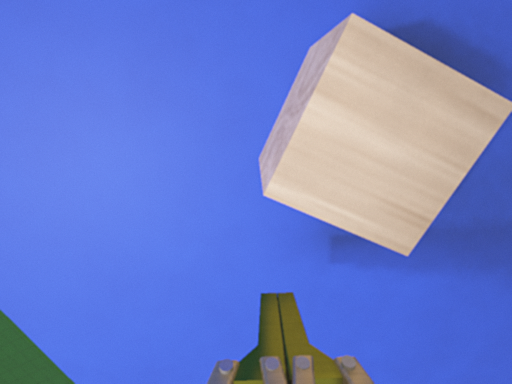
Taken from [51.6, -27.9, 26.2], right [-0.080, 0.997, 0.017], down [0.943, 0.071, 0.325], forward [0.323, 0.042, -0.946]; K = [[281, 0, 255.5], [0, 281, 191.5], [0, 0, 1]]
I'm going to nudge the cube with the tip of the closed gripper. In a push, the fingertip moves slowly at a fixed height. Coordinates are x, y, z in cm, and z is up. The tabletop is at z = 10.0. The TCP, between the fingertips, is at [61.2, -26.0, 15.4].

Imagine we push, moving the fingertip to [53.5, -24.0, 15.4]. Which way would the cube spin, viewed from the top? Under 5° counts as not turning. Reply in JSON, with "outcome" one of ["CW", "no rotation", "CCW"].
{"outcome": "CW"}
